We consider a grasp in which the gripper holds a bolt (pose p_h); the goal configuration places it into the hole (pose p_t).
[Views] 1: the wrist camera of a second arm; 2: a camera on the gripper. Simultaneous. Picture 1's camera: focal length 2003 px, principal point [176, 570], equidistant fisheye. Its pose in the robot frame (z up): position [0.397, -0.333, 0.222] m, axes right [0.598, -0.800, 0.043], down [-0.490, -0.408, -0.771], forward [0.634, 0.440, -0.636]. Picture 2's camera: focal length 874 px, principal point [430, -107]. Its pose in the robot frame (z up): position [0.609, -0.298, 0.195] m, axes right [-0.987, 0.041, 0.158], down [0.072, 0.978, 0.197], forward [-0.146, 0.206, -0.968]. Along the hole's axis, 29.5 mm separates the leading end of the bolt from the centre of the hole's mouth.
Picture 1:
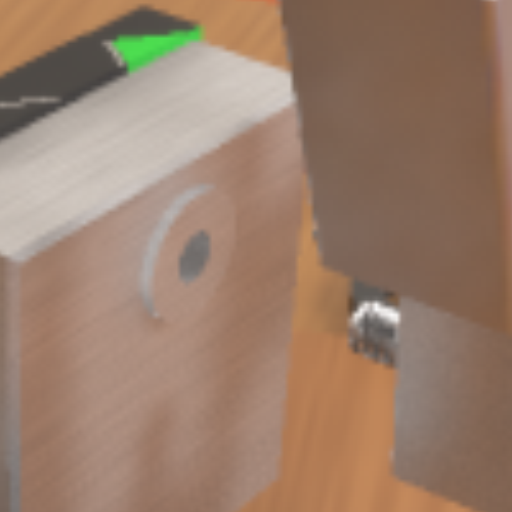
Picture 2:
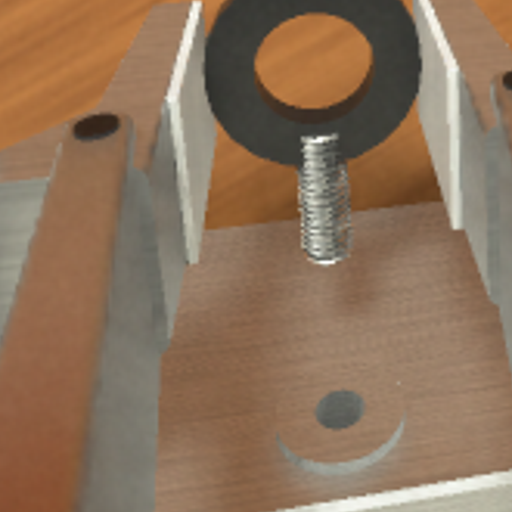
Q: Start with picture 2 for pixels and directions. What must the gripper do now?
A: Swing the bolt's back end 3° away from the camera, pivoting on its tip. Then guide it straight in.
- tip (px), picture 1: [361, 326]
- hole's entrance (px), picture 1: [194, 257]
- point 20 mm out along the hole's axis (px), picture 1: [306, 303]
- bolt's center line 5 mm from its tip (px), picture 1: [391, 337]
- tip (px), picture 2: [328, 249]
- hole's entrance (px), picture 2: [340, 409]
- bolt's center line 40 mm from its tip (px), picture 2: [310, 13]
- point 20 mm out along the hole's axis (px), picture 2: [332, 302]
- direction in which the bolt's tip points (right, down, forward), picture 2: [0.04, 0.97, 0.25]
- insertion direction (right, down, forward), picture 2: [0.04, 0.98, 0.21]
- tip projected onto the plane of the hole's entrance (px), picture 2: [339, 409]
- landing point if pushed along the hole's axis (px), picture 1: [195, 256]
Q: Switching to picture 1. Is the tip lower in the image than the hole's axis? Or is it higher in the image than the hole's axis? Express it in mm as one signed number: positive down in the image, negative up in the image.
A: 0
